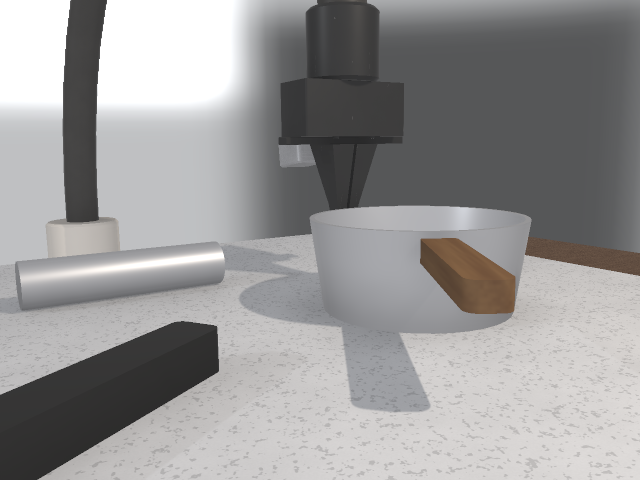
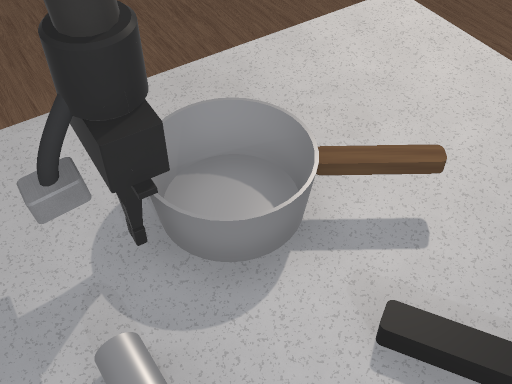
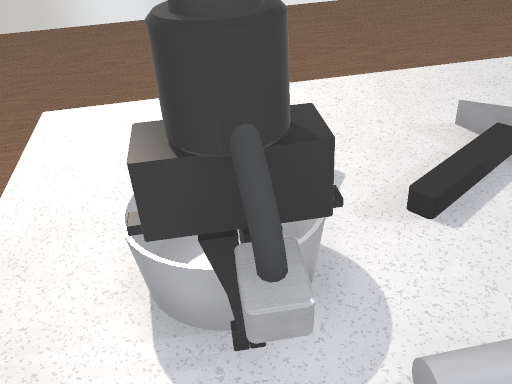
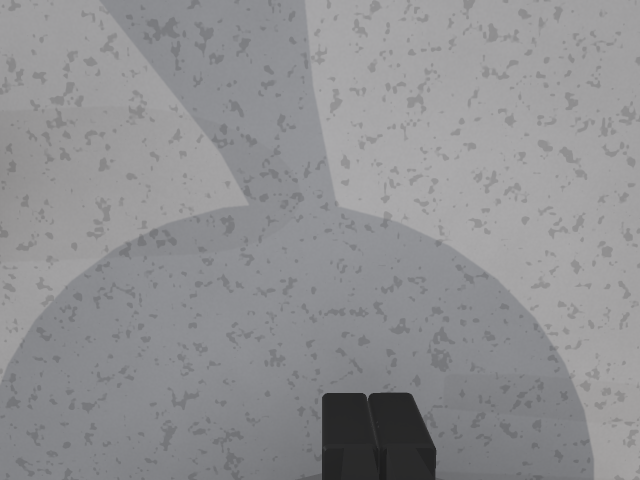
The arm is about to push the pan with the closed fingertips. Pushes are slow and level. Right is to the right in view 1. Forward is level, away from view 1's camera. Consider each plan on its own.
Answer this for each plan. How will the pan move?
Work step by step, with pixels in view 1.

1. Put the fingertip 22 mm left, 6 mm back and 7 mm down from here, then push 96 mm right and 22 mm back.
Center of mass: (418, 274)
Path: (318, 274) to (437, 278)
Looking along the push, its line passes 61 mm left of the center of mass.
Pushing on the left turns it clockwise.
Answer: It slides, and turns clockwise by about 35° (seen from above).

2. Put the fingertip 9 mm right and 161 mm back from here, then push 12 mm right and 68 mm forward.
Center of mass: (418, 274)
Path: (370, 318) to (379, 290)
Looking along the push, its line passes 26 mm left of the center of mass.
Pushing on the left turns it clockwise.
Answer: It slides, and turns clockwise by about 20° (seen from above).

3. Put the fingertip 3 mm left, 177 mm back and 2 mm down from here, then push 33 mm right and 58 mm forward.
Center of mass: (418, 274)
Path: (351, 331) to (397, 303)
Looking along the push, its line passes 1 mm right of the center of mass.
That leaves almost no lever to turn it.
Answer: It slides along with almost no turn.

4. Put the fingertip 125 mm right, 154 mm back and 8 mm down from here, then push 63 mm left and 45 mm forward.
Center of mass: (418, 274)
Path: (563, 326) to (442, 307)
Looking along the push, its line passes 13 mm left of the center of mass.
Pushing on the left turns it clockwise.
Answer: It slides, and turns clockwise by about 10° (seen from above).

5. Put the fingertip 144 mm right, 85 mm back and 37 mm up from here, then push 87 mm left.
Center of mass: (418, 274)
Path: (554, 234) to (430, 236)
Looking along the push, its line passes 1 mm left of the center of mass.
That leaves almost no lever to turn it.
Answer: It slides along with almost no turn.
